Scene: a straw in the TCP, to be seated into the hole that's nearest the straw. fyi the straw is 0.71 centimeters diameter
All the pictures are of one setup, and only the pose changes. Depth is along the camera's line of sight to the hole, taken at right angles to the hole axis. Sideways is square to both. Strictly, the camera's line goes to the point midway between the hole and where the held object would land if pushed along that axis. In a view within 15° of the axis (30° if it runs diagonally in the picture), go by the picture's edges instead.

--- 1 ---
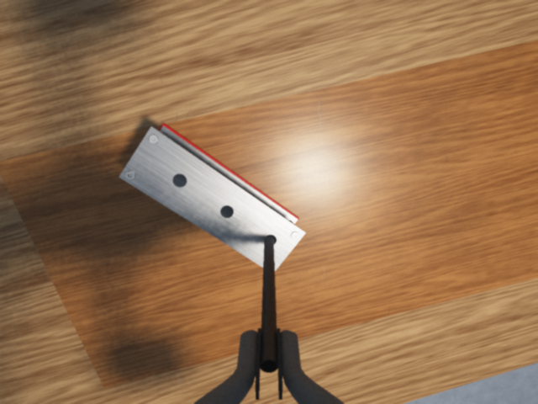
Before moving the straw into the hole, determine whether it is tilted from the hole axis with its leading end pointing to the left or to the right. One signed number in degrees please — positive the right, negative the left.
6
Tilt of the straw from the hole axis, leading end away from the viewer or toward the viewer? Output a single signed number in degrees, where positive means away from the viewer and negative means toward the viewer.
-4
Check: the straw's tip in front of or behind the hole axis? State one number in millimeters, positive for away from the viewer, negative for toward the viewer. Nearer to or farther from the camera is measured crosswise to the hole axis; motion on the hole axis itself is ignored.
-0.9
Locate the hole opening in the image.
x=270, y=240

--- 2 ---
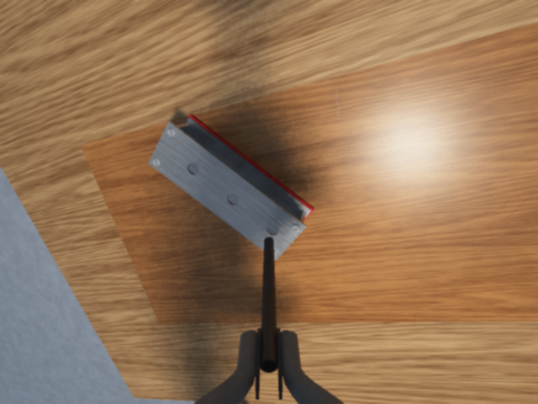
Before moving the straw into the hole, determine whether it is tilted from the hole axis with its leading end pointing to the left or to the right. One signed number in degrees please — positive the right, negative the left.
-13
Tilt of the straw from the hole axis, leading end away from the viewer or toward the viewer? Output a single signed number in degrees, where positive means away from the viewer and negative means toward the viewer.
7
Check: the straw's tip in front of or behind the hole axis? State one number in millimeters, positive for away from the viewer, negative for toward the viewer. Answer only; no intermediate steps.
0.9
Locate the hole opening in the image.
x=272, y=229
